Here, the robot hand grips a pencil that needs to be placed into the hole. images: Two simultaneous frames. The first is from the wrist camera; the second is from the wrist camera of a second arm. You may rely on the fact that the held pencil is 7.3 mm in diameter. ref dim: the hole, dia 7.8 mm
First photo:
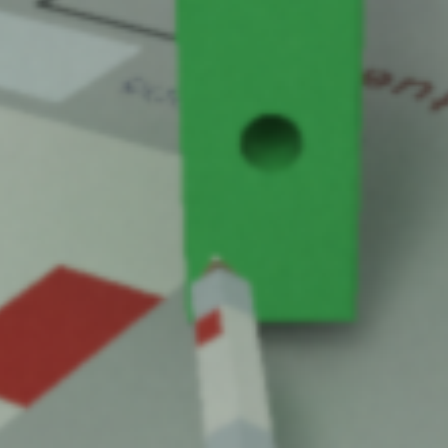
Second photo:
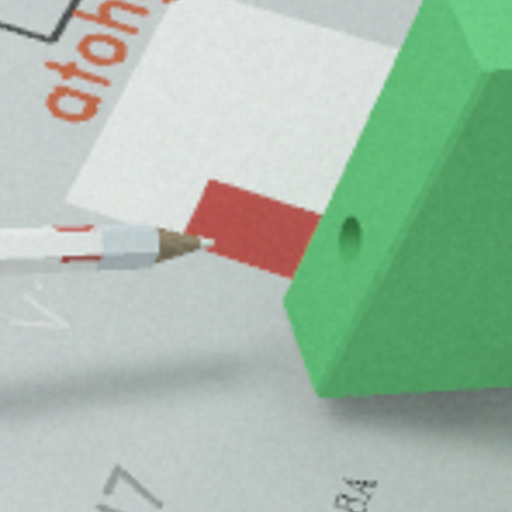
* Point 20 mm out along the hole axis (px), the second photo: [224, 248]
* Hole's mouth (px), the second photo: [350, 240]
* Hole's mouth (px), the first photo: [271, 143]
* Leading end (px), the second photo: [212, 243]
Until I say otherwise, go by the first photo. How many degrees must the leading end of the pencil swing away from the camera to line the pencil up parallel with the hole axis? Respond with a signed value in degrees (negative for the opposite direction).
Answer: -6
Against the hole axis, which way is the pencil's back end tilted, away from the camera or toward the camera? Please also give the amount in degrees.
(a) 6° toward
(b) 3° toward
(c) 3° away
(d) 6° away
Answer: a
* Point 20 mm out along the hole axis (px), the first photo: [270, 223]
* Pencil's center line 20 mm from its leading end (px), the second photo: [96, 248]
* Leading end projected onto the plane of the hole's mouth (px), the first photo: [219, 183]
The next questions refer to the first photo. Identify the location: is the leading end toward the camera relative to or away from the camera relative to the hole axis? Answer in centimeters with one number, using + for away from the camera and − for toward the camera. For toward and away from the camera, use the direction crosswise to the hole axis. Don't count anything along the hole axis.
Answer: 0.55
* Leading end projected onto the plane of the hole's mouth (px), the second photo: [327, 236]
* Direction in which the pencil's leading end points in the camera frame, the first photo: [-0.06, -0.56, 0.83]
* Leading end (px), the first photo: [215, 259]
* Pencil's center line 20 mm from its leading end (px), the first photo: [225, 333]
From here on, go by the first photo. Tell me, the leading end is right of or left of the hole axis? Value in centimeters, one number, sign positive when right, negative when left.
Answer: -0.61
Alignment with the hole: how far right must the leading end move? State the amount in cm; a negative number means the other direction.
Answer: 0.61
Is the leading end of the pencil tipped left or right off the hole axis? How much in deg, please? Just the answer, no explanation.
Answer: Left, 4°
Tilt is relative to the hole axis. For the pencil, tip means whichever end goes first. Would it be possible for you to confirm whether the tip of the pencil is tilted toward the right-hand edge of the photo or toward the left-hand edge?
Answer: It is tilted toward the left-hand edge.
